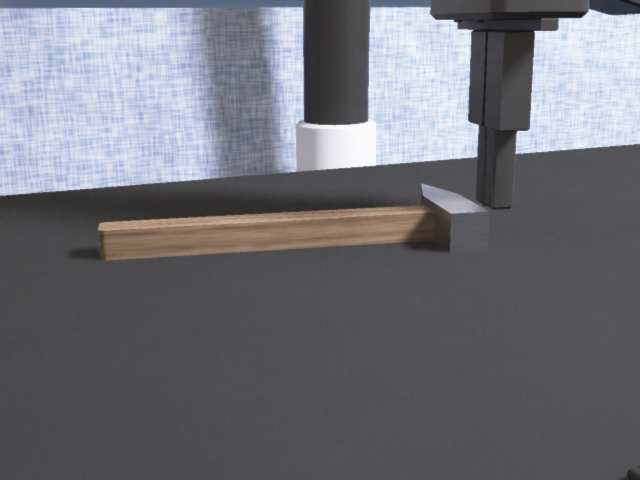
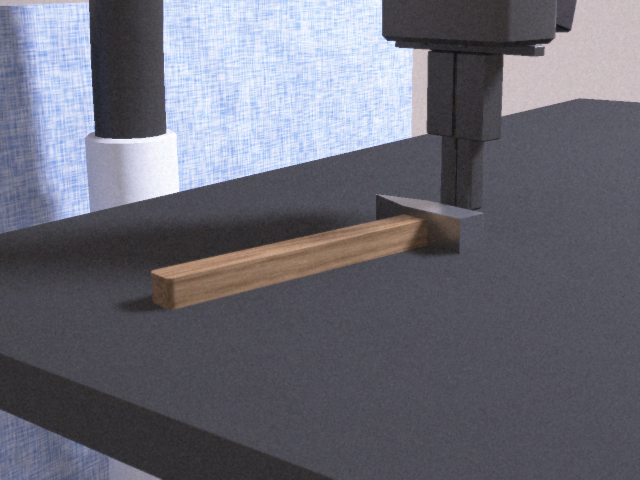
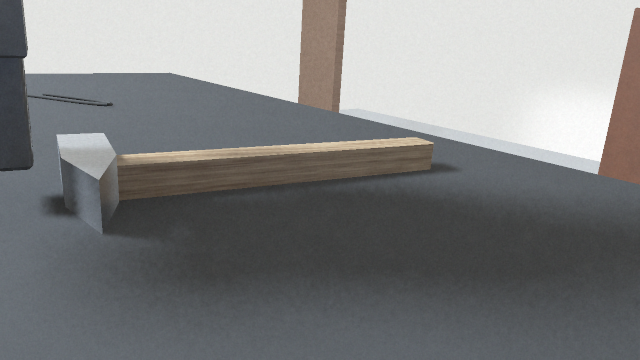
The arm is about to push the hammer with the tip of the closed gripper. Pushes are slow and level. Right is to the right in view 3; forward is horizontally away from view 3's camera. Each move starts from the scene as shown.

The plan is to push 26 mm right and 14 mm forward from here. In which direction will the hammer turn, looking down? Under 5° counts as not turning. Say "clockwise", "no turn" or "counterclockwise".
no turn

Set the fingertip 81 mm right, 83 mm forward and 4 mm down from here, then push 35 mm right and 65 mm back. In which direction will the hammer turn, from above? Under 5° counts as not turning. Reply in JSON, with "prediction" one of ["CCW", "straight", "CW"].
{"prediction": "CW"}

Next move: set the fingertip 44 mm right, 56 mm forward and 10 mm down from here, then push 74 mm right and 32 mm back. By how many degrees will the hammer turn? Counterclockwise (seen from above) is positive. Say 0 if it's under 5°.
-35
